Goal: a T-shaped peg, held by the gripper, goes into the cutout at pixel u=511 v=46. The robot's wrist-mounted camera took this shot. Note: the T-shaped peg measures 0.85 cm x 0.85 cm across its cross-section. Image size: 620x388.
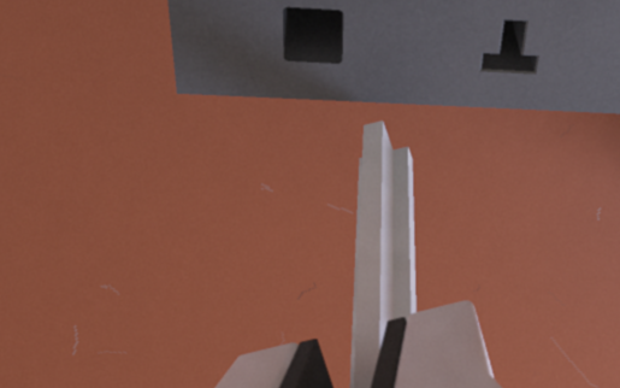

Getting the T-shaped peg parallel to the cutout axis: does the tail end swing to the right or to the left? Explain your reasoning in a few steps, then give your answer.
Tip at [380, 144]
30 mm back along its center line: [379, 258]
If it were straight, that would be at [387, 261]
The difference has a component of 7.5 px to the left
At about 6.88 px/mm, that's 7.5 / 6.88 = 1.1 mm
Its tail end leans asin(1.1 / 30) = 2° that way, so its tip points to the right
=> Right
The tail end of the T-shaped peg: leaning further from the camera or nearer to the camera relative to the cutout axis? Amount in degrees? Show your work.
If it were straight, the T-shaped peg would be seen about 34° from end-on
It's seen about 33° from end-on
Its tail end leans 34 - 33 = 1° nearer to the camera, so its tip points further from the camera
=> Nearer, 1°
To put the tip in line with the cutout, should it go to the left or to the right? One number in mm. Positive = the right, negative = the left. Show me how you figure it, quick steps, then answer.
Tip at [380, 144], cutout at [511, 46]
Gap along the axis ≈ 1.3 mm
Pushed straight in, it lands at [380, 139]
Its miss has a component of 142.8 px to the left
Scale that way ≈ 6.15 px/mm
Offset = 142.8 / 6.15 = 23.2 mm
=> 23.2
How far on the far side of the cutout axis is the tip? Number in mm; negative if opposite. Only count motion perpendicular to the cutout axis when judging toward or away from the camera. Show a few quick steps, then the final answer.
Tip at [380, 144], cutout at [511, 46]
Gap along the axis ≈ 1.3 mm
Pushed straight in, it lands at [380, 139]
Its miss has a component of 73.9 px further from the camera
Scale that way ≈ 5.38 px/mm
Offset = 73.9 / 5.38 = 13.7 mm
=> 13.7
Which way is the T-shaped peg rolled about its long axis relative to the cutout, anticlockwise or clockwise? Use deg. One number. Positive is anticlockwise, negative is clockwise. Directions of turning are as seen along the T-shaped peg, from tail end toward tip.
20
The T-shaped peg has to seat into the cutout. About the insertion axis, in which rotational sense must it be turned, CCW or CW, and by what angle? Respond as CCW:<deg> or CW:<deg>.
CW:20
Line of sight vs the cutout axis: 30°
